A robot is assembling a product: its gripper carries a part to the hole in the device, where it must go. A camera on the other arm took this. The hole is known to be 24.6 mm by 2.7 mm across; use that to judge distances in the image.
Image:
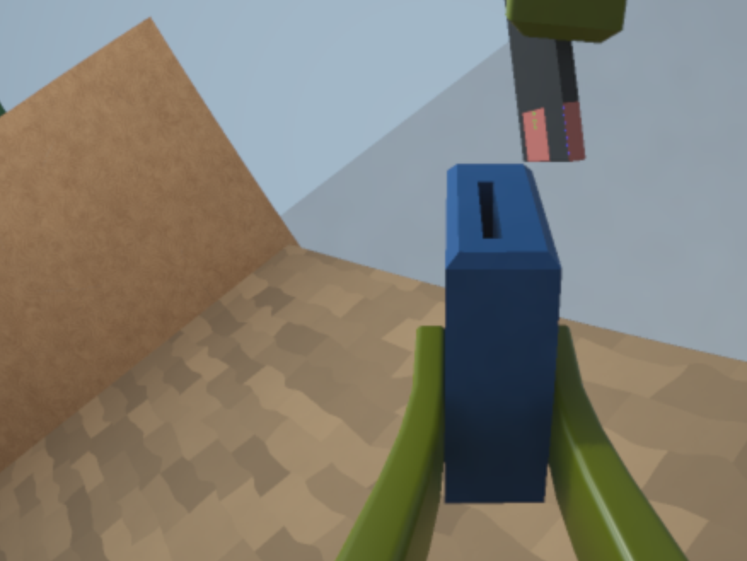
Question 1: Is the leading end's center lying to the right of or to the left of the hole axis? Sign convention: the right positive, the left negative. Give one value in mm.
9
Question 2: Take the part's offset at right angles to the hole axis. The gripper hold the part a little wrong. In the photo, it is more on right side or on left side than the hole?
Right side
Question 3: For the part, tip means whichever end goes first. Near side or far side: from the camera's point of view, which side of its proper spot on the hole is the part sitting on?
Near side
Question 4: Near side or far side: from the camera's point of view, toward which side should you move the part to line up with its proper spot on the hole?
Far side
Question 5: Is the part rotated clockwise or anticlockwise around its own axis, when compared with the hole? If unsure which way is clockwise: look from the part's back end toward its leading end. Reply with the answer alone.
Anticlockwise
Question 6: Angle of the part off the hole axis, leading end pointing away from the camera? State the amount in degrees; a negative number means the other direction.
-16
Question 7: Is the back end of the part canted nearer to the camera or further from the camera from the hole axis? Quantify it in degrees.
Further, 16°
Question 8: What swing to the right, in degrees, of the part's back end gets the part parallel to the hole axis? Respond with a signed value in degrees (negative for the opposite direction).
8
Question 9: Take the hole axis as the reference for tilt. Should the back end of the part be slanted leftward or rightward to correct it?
It should be slanted rightward.
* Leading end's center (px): [551, 161]
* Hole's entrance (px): [488, 207]
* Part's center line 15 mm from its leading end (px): [538, 50]
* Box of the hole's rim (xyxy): [477, 181, 502, 238]
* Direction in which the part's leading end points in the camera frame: [0.11, 0.99, -0.01]
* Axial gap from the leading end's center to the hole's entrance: 11 mm
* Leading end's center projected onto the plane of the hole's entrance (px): [548, 233]
